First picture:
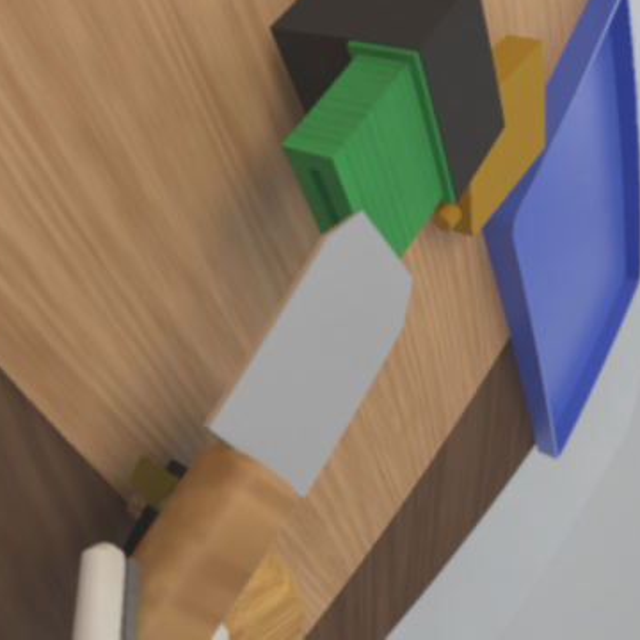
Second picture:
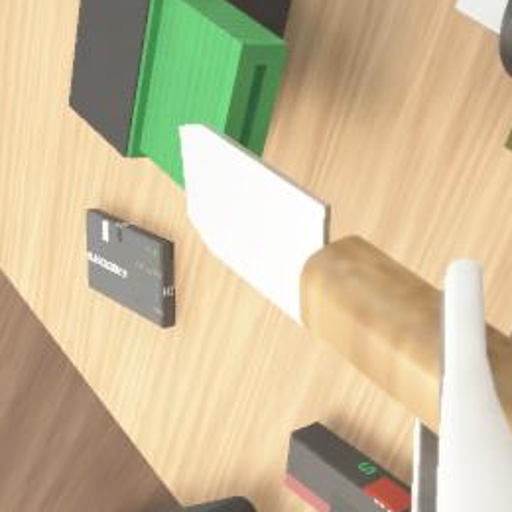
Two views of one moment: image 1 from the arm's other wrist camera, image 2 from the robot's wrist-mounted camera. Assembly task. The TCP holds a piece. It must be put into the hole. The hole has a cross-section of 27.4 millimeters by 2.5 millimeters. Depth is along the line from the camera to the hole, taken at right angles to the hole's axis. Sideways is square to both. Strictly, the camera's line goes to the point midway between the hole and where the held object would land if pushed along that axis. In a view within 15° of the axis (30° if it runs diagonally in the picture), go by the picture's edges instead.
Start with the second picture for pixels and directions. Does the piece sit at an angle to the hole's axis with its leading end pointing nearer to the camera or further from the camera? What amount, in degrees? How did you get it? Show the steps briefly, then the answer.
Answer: If it were straight, the piece would be seen about 45° from end-on
It's seen about 39° from end-on
Its tail end leans 45 - 39 = 6° nearer to the camera, so its leading end points further from the camera
So: Further, 6 deg
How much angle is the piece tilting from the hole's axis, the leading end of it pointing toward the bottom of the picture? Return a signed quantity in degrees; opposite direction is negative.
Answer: 4
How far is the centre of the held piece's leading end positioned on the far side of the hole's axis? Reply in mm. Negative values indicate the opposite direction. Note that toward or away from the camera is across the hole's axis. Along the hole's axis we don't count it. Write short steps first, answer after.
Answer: The second picture: leading end at [185, 172], hole at [246, 130]
The first picture: leading end at [387, 245], hole at [334, 221]
Let g be the gap along the axis, d the offset away from the second picture's camera, and s the offset downward in the second picture
s ≈ 13.8 mm
In the second picture it looks -3.7 mm out along the axis: 0.72 g + 0.69 d - 0.04 s = -3.7
In the first picture it looks 9.4 mm across the axis (right is positive): -1.0 d - 0.01 s = 9.4
Solving: g = 4.8 mm, d = -9.5 mm
So: -9.5
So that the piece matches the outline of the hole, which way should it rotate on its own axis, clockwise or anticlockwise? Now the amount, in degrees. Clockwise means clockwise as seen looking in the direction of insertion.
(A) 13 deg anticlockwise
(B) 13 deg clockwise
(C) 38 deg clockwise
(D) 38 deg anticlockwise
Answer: B
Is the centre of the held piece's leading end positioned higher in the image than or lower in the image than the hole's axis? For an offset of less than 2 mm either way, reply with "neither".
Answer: Lower
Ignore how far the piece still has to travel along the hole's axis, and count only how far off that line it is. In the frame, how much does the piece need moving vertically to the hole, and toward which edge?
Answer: 13.8 mm, toward the top edge
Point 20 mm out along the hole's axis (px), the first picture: [272, 302]
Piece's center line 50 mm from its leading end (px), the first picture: [228, 511]
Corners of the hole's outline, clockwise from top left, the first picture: [308, 167], [319, 171], [358, 268], [348, 264]
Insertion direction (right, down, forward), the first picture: [0.60, -0.71, 0.38]
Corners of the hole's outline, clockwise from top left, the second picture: [256, 65], [266, 65], [238, 189], [228, 190]
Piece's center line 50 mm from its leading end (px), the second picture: [360, 302]
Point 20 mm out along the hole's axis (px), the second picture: [309, 179]
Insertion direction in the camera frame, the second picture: [-0.69, -0.55, 0.46]
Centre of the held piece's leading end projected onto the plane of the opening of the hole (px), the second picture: [171, 160]
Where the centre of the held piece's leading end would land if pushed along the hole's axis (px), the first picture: [401, 225]
